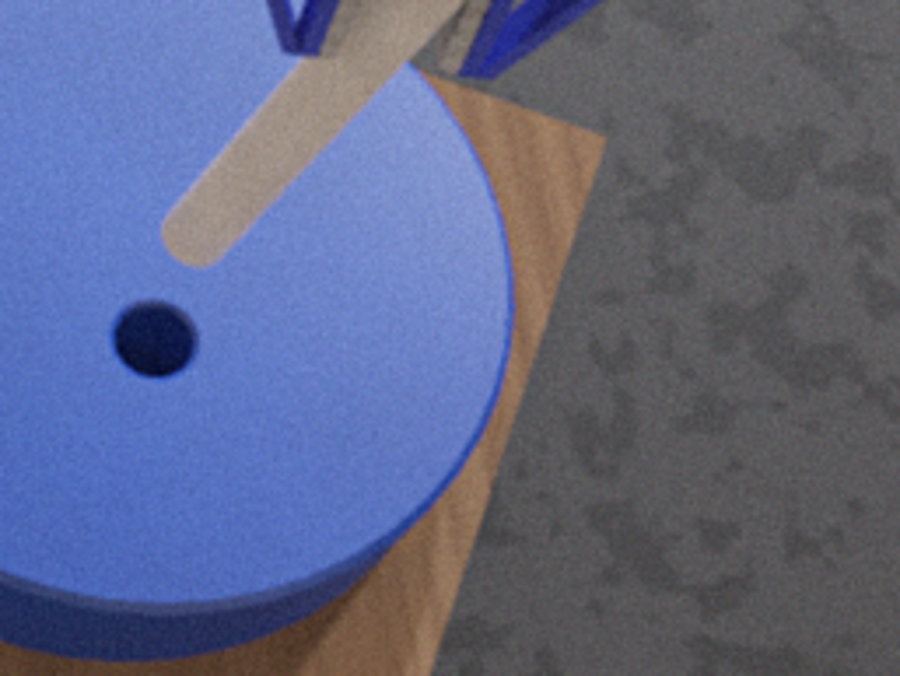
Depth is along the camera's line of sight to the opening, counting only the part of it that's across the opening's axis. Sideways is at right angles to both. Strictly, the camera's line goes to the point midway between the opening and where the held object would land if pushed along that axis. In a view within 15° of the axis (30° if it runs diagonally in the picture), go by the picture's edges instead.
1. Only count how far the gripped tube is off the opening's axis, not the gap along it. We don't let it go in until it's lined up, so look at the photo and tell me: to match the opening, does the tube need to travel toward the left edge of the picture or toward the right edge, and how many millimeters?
Toward the right edge, 1.6 mm
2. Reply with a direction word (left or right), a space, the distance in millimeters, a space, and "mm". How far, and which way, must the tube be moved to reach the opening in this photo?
right 1.6 mm
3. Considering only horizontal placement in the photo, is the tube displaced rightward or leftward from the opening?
It's displaced leftward.
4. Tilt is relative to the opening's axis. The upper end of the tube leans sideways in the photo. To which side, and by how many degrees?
Right, 8°
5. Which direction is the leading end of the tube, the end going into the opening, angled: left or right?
left
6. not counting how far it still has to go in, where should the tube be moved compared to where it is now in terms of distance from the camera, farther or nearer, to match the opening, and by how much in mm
farther, 3.9 mm
